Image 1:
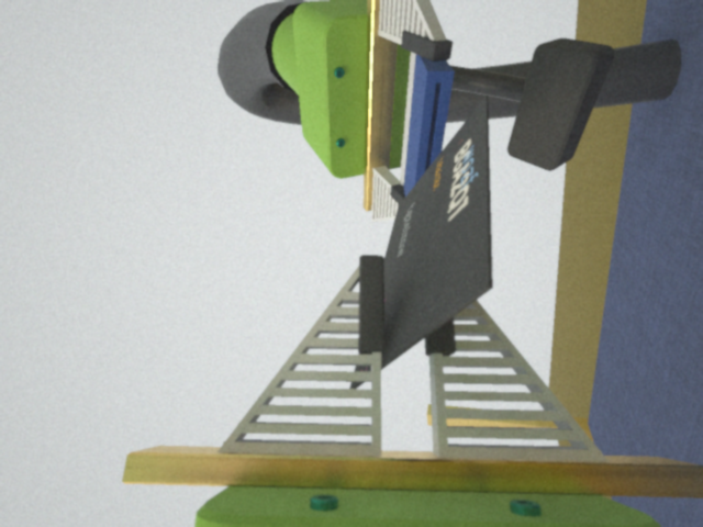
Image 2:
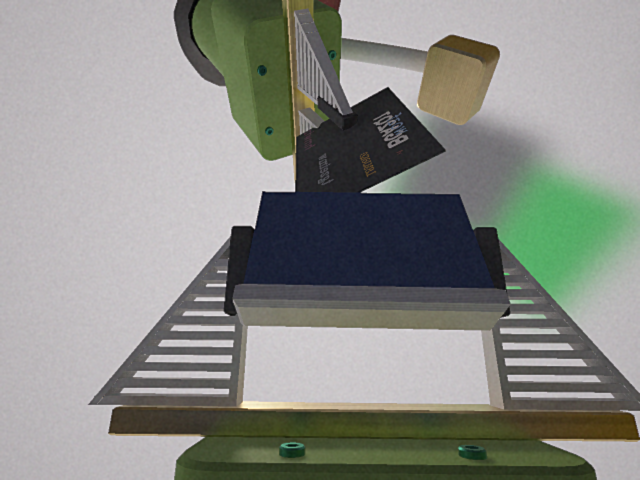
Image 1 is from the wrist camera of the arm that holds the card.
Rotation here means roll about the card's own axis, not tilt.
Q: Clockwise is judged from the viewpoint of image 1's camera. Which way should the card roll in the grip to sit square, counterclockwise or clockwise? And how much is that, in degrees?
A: Counterclockwise, 27°

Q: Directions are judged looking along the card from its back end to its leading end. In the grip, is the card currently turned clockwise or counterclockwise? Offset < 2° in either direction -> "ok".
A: Clockwise

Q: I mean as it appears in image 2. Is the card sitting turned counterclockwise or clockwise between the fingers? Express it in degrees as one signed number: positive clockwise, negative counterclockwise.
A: -27
